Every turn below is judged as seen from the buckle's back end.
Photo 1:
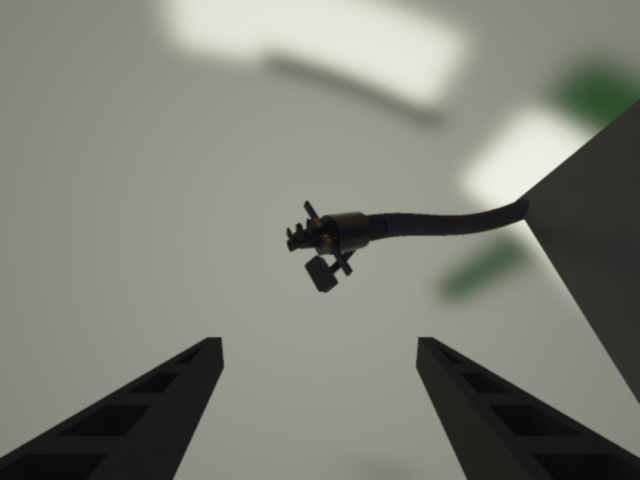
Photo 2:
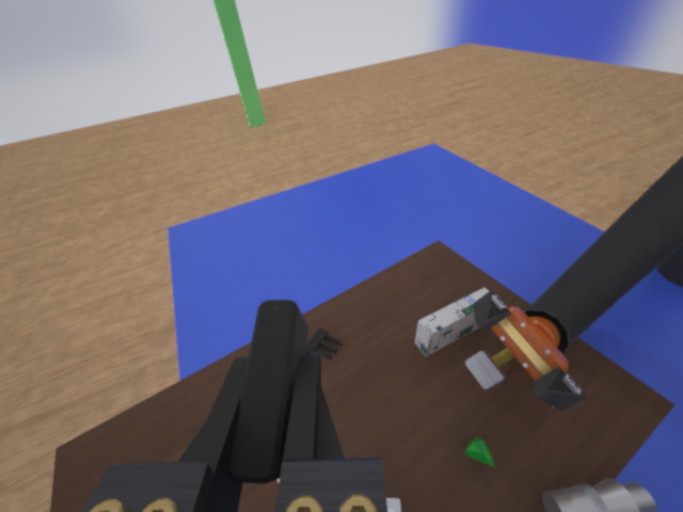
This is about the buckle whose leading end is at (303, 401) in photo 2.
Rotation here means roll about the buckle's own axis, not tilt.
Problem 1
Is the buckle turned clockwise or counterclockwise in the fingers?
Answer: clockwise

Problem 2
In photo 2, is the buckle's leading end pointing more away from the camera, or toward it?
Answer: away
